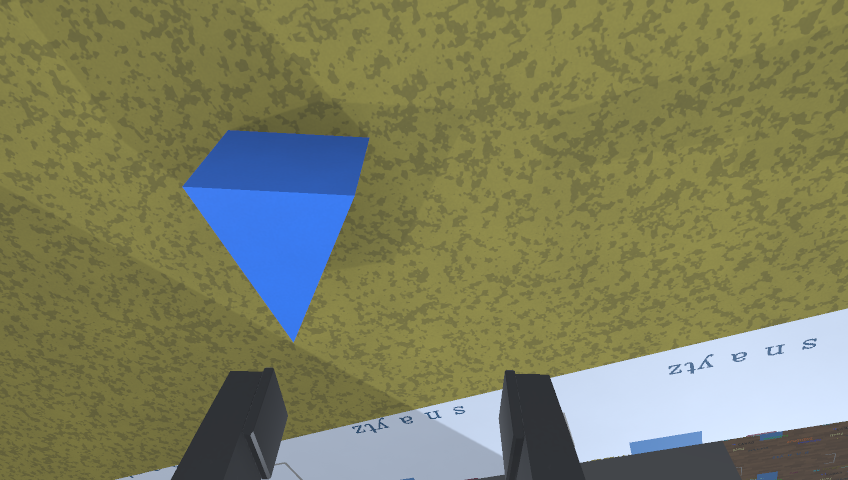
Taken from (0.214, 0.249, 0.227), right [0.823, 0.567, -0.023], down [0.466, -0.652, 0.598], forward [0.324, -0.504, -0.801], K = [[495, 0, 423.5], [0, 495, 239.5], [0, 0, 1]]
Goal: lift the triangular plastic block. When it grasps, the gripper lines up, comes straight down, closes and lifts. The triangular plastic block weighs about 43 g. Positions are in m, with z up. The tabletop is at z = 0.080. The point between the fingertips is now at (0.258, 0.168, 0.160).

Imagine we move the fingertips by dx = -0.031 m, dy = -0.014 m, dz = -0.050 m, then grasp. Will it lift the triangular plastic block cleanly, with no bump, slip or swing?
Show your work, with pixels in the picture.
Open fingertips: (206, 232) and (369, 233)
Their height above the table: 0.030 m
Way in: clear.
The fingers overlap it by 0.005 m from their tips.
Width at the pads: 0.038 m
Once gripped, the pads press on it about 20° from head-on.
Weight: about 43 g
Center of mass: (292, 215), 0.003 m horizontally from the middle of where it's gripped
The pads can hold that.
Answer: Yes

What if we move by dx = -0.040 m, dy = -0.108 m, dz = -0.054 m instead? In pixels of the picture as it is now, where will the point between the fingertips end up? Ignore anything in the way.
(165, 376)

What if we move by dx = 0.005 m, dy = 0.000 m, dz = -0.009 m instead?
(412, 369)

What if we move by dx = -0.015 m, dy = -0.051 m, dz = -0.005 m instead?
(244, 451)

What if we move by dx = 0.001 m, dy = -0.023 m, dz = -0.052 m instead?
(367, 293)

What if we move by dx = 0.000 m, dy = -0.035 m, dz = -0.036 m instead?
(340, 349)

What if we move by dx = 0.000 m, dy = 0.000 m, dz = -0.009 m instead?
(394, 359)

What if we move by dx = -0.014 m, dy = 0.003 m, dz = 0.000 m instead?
(341, 360)
